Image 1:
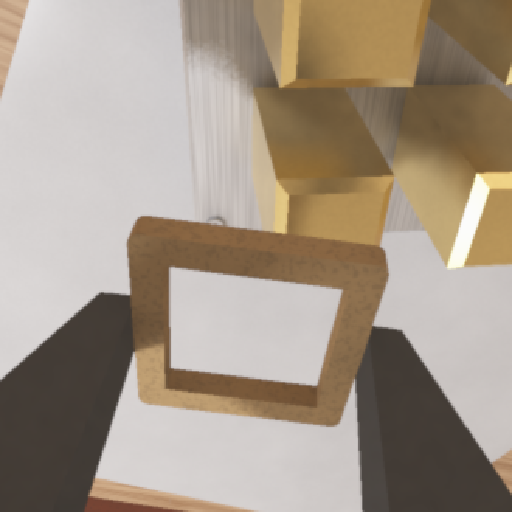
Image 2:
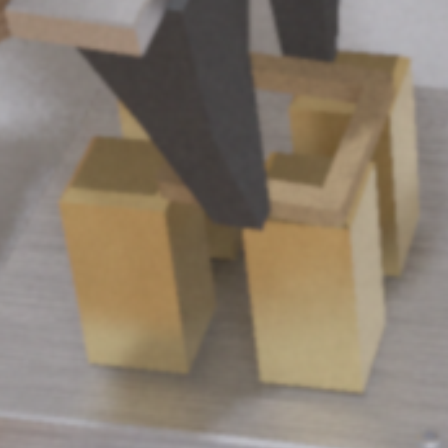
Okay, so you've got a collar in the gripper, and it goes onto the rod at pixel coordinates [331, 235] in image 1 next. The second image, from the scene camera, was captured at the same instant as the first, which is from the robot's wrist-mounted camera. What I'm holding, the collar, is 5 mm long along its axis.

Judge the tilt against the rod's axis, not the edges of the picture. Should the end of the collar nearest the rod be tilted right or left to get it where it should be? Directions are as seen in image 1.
left

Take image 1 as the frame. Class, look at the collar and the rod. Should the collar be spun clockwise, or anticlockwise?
anticlockwise

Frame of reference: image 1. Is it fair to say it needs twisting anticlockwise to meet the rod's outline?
Yes

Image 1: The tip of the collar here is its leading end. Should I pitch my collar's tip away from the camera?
No.

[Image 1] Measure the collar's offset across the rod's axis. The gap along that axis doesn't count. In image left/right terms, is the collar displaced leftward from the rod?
Yes

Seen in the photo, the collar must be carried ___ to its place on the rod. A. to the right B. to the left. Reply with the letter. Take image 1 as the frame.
A

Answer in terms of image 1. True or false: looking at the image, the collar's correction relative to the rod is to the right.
True
